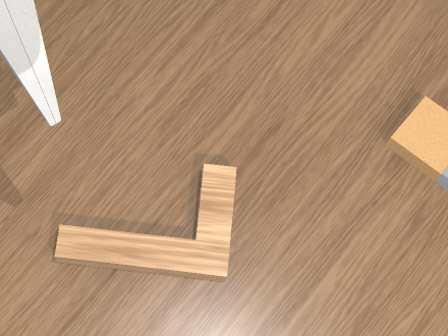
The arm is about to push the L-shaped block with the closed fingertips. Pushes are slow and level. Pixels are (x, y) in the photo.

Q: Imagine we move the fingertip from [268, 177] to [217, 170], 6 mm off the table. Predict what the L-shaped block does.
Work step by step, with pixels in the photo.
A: In the photo, it goes mostly left.
The center of mass is at [166, 237].
The push's line passes above the center of mass.
Pushing left, above the center of mass, turns it counterclockwise.
Answer: It slides, and turns counterclockwise by about 10° (seen from above).
